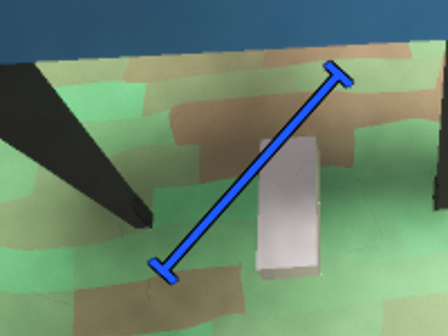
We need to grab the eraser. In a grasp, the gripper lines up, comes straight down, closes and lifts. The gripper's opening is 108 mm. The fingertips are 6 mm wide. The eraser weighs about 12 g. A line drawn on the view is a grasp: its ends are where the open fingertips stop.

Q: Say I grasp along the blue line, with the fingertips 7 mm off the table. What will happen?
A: It slips out as the fingers close.
